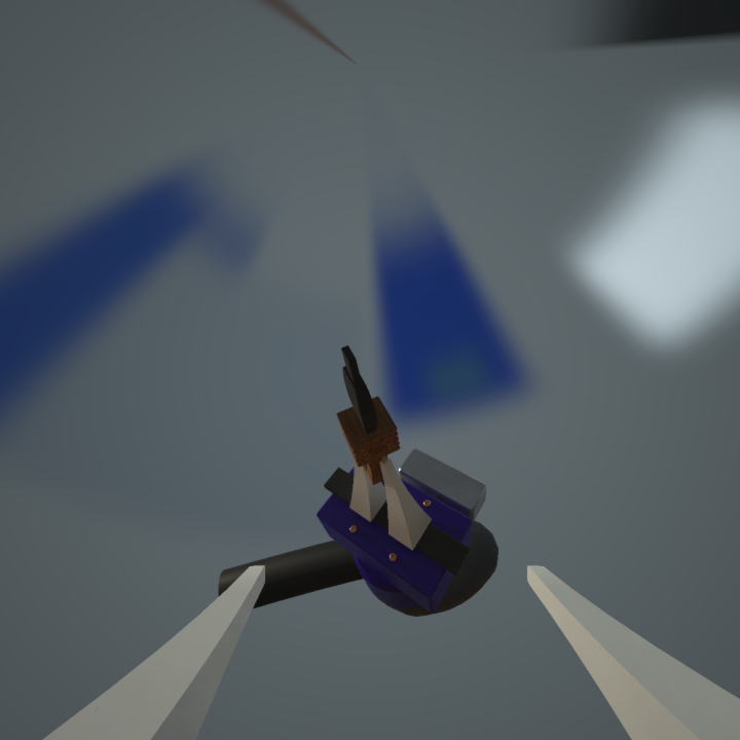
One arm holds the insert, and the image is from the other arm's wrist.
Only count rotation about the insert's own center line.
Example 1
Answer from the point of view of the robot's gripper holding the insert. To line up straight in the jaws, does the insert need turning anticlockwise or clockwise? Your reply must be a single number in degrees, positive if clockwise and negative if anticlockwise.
31
